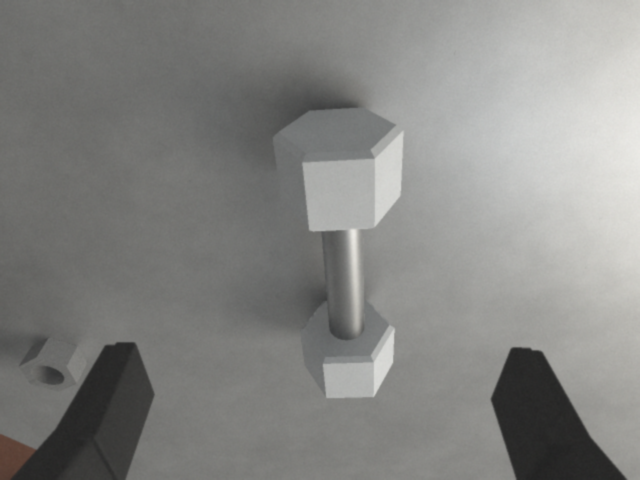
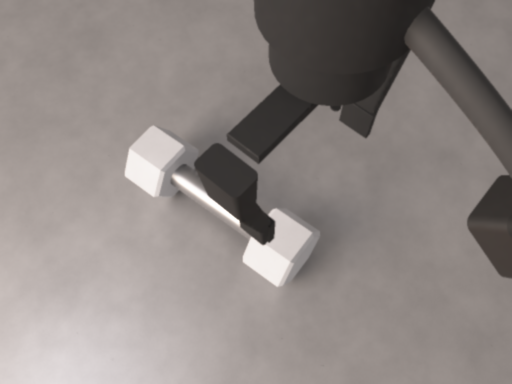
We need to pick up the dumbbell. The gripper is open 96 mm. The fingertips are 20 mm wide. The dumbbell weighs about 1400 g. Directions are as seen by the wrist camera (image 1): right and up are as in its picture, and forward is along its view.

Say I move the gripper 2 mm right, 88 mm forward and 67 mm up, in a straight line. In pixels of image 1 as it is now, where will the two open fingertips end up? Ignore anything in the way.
(221, 171) and (428, 173)

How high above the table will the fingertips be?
52 mm

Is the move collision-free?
Yes.
